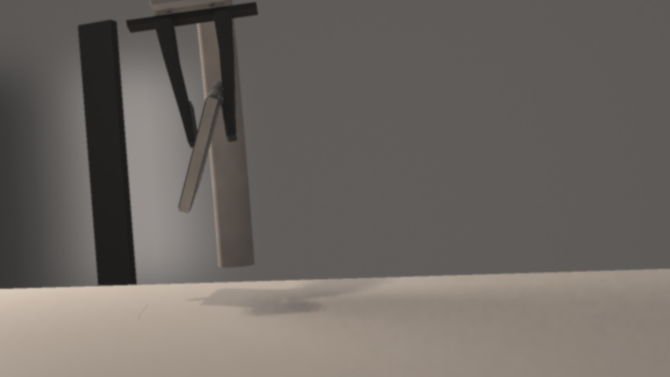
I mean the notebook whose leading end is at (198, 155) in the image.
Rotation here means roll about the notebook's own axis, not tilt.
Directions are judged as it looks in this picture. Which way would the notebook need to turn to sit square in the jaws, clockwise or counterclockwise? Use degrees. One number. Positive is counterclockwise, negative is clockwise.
+24
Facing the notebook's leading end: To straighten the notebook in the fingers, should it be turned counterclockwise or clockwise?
Counterclockwise
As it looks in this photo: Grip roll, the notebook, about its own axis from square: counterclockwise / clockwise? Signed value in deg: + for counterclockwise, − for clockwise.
-24
